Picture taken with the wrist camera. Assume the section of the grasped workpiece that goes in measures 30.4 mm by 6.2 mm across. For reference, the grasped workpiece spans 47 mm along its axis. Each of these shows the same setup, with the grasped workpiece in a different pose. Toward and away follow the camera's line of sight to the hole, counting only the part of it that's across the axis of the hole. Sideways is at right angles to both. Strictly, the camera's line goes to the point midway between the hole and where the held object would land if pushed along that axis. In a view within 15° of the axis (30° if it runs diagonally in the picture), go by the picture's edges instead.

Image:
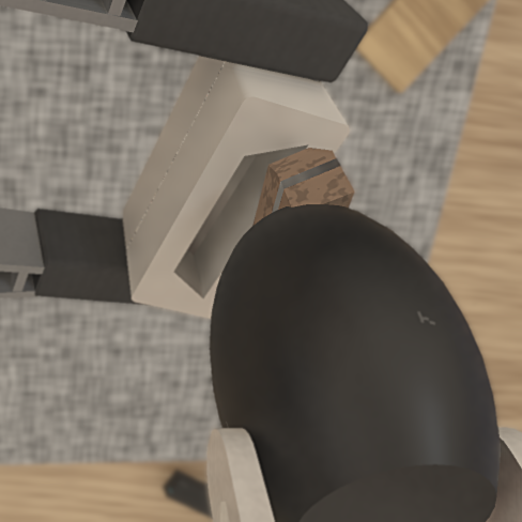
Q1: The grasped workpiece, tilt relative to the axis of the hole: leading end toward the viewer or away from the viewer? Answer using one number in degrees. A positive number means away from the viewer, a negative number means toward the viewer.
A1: 0
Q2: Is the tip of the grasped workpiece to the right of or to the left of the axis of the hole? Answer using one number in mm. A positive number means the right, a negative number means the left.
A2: 6.3
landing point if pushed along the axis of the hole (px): x=268, y=208

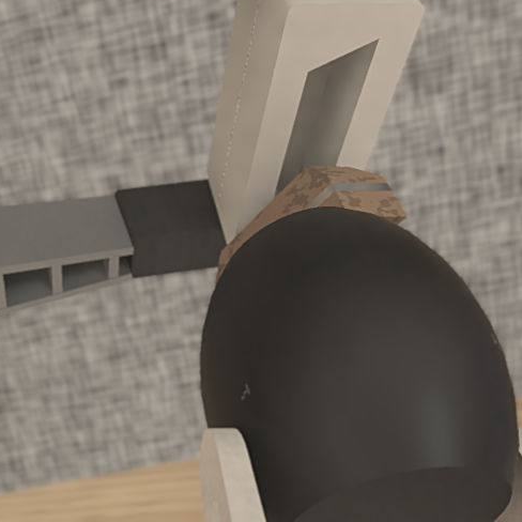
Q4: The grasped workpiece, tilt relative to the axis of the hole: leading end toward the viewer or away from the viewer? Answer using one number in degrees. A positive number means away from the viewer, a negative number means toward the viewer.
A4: 0
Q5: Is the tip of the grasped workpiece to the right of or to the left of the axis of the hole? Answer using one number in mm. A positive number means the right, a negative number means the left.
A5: -8.5
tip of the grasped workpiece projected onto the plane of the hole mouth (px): x=271, y=211

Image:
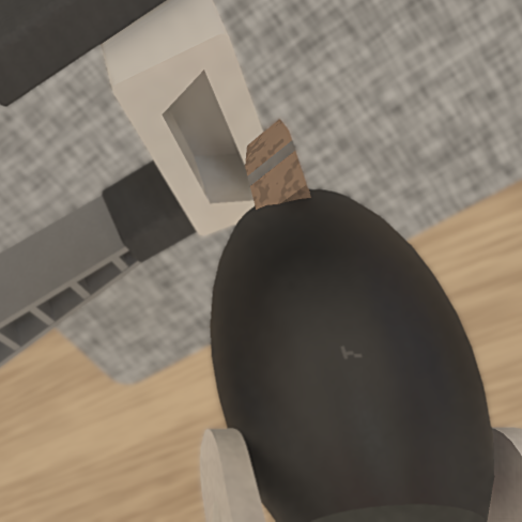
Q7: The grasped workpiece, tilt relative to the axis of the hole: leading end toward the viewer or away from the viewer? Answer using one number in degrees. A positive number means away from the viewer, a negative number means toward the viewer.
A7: 4
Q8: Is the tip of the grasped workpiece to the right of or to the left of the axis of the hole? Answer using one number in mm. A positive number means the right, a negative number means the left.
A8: 7.7
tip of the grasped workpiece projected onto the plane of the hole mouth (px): x=260, y=132

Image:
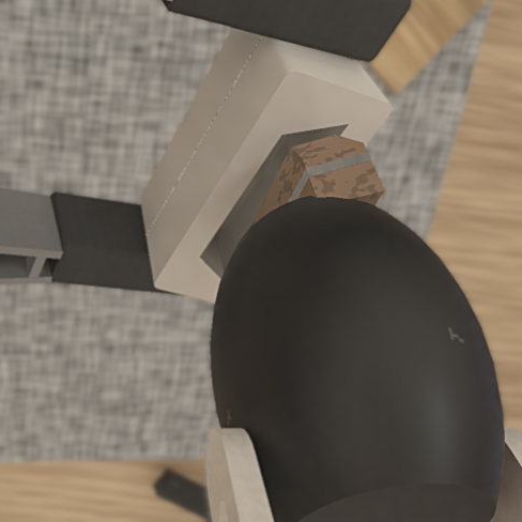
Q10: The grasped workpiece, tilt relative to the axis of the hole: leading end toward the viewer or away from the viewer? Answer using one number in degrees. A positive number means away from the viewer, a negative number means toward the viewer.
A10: -4
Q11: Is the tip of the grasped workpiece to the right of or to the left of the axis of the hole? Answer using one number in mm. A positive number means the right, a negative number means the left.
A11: 3.3
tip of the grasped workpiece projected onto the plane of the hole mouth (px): x=279, y=193

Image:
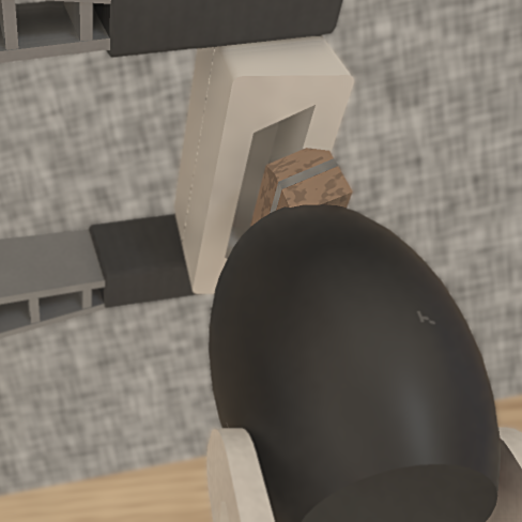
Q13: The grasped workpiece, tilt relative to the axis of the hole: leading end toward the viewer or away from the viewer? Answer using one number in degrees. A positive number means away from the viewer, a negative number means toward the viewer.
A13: 0
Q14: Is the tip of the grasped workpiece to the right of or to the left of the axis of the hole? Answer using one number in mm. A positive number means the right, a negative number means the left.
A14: 0.0
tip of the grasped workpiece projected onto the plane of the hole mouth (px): x=262, y=200

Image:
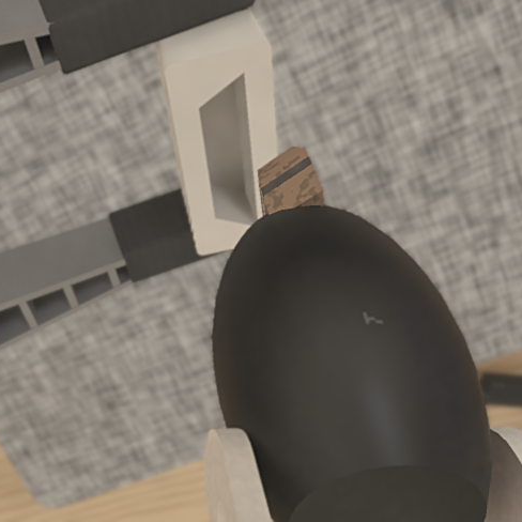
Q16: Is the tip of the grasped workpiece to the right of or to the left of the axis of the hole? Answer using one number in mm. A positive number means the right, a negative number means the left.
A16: 4.3
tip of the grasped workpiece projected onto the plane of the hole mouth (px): x=252, y=147

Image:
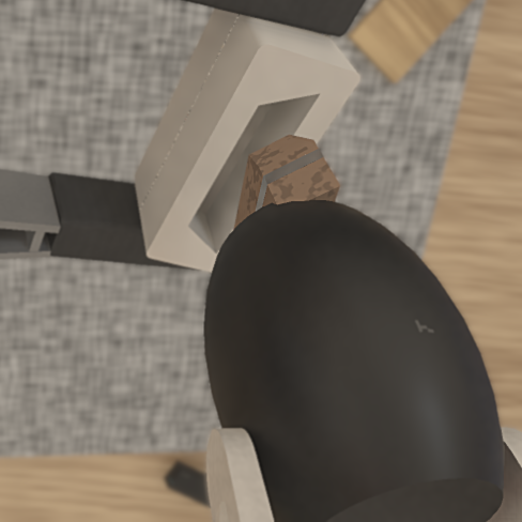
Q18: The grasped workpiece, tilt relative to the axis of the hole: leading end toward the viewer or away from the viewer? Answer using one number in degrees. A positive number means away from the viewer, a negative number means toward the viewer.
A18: -6
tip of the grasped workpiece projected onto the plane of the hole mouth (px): x=240, y=165
